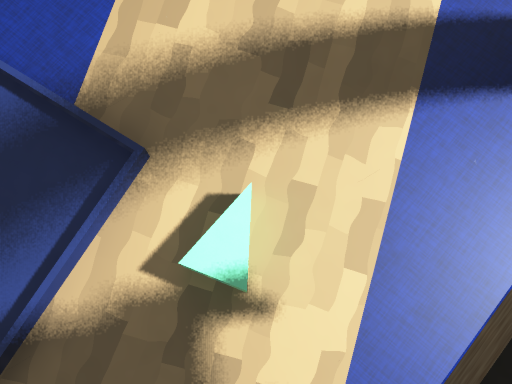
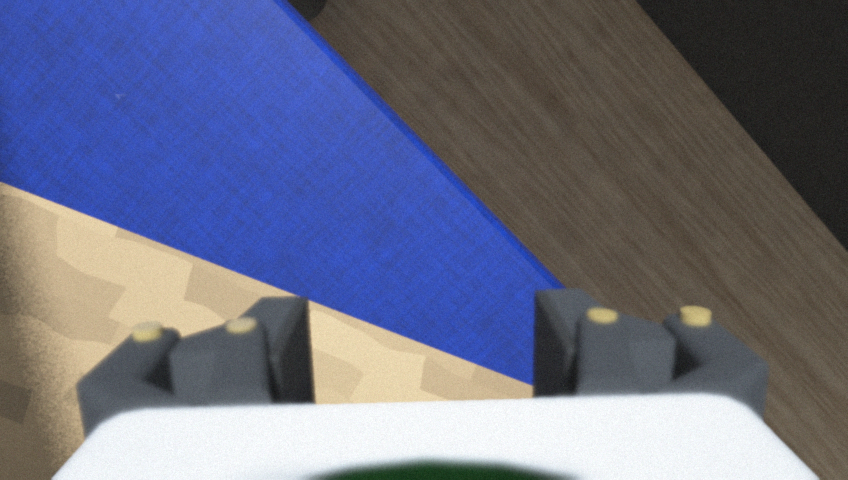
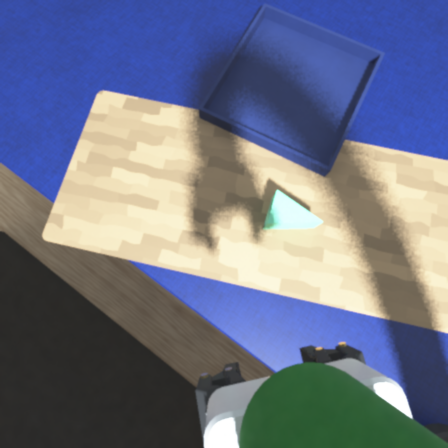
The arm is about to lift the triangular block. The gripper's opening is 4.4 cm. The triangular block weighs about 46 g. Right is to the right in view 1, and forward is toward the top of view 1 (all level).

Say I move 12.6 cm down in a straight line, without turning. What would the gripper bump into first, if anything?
Nothing
